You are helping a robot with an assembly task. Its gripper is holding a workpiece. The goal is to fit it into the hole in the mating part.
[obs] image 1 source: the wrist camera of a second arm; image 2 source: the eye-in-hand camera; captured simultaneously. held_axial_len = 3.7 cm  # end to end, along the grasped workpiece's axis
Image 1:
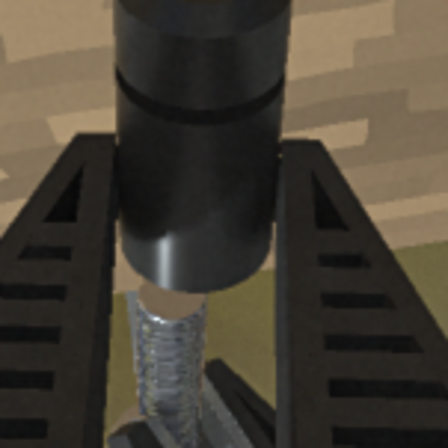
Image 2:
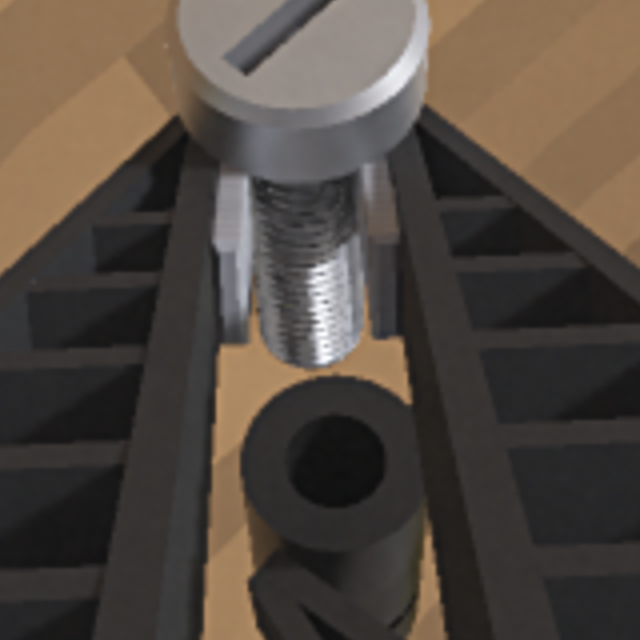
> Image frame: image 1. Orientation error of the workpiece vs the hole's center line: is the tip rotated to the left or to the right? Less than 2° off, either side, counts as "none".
none
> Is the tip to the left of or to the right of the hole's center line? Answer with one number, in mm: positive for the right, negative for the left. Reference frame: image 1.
-2.3
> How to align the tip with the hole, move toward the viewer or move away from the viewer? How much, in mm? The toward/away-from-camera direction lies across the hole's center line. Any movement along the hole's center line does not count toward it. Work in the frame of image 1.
toward, 4.3 mm
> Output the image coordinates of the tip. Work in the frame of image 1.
(172, 293)
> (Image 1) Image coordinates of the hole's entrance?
(195, 234)
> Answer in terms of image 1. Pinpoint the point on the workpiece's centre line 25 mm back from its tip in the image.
(168, 421)
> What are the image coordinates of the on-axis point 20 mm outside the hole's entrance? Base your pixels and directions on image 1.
(192, 355)
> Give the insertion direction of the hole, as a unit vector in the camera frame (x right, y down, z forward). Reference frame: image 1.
[0.03, -0.70, -0.71]
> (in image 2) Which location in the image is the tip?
(310, 325)
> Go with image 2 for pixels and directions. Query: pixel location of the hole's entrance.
(335, 460)
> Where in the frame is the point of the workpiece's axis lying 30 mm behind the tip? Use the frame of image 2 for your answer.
(299, 82)
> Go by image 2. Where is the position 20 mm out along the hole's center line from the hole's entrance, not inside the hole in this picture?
(333, 345)
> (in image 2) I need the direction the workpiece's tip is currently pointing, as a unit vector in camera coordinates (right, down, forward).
[0.02, 0.51, 0.86]
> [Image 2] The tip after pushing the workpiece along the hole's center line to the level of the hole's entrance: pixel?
(314, 409)
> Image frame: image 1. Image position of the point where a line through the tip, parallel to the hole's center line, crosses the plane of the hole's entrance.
(173, 203)
